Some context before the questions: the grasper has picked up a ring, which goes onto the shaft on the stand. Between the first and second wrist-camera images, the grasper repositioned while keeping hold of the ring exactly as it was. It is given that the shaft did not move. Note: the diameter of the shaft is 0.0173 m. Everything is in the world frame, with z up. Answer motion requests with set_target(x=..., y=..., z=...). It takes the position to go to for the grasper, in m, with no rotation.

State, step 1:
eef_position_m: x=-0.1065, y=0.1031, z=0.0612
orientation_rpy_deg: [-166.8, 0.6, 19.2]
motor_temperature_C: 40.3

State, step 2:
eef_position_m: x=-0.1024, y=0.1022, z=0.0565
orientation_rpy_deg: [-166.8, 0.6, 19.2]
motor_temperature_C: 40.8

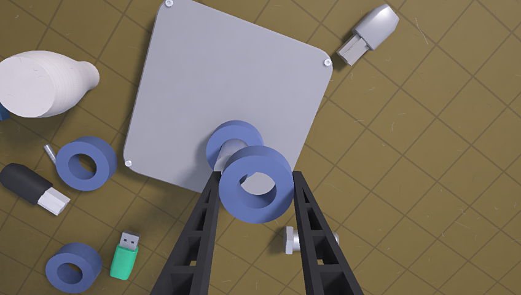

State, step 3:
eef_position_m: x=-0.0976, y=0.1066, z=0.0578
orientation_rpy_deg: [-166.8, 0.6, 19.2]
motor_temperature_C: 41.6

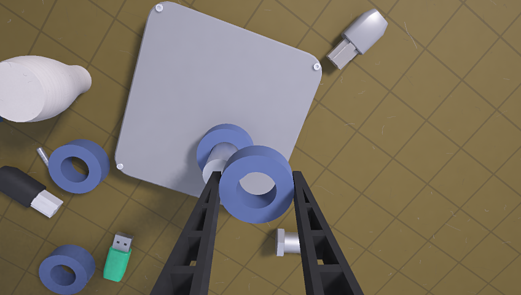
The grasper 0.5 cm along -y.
set_target(x=-0.0976, y=0.1016, z=0.0578)

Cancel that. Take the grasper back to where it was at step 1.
set_target(x=-0.1065, y=0.1031, z=0.0612)
